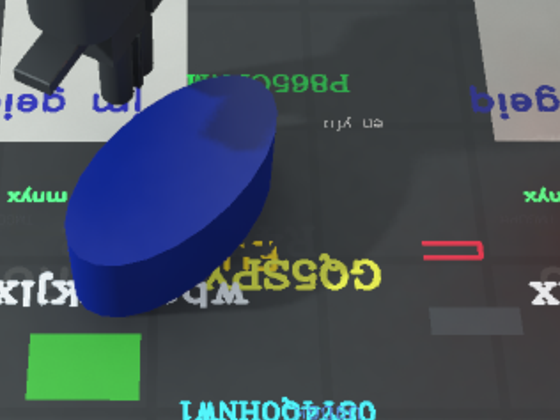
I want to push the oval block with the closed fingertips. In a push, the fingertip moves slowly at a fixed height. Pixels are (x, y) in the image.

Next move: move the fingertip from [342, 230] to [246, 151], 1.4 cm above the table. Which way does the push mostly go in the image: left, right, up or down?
left

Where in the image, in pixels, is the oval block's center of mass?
[174, 195]

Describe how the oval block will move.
It slides, and turns counterclockwise by about 20° (seen from above).
